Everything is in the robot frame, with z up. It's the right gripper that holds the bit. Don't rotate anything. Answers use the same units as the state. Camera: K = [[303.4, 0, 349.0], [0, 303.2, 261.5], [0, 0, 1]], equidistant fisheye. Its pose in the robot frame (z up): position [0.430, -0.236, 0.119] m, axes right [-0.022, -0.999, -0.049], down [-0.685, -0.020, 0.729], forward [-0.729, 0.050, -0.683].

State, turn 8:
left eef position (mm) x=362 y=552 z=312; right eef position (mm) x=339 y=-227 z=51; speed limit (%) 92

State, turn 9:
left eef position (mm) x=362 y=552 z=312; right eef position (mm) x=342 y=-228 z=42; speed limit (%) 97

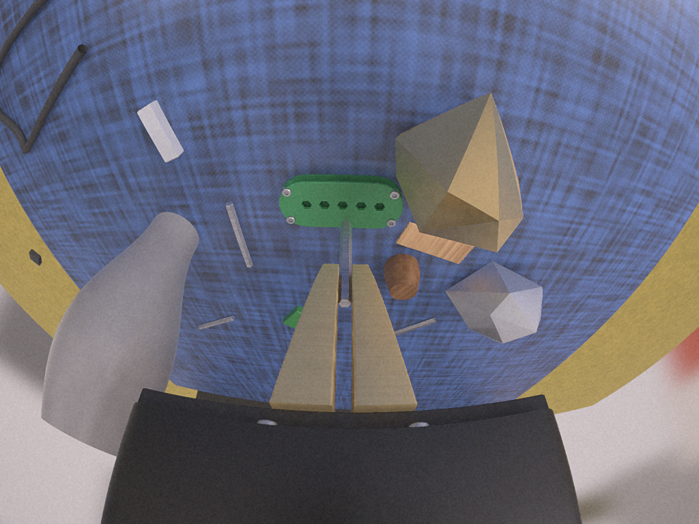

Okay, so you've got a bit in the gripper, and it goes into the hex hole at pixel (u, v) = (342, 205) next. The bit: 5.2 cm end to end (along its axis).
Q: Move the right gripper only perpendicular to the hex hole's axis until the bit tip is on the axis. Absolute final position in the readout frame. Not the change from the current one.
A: x=344 y=-226 z=42
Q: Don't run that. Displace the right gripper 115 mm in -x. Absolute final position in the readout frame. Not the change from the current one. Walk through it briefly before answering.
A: Now at x=342 y=-228 z=42
Move by x=-115 y=0 z=0
x: 342 - 115 = 227
y: -228 + 0 = -228
z: 42 + 0 = 42
=> x=227 y=-228 z=42
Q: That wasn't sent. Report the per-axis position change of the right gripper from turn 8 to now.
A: x=3 y=-1 z=-9
